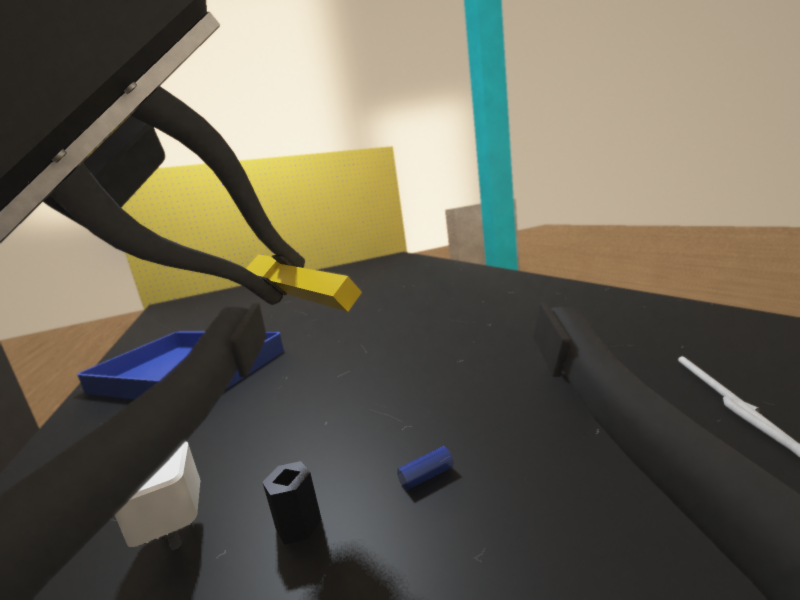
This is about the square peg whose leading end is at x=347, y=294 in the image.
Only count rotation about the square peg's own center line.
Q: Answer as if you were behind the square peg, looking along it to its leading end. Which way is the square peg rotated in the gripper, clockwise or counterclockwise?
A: Counterclockwise
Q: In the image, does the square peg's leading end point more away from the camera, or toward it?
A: Toward
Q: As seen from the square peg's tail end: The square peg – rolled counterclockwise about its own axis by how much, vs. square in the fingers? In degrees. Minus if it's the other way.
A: 5
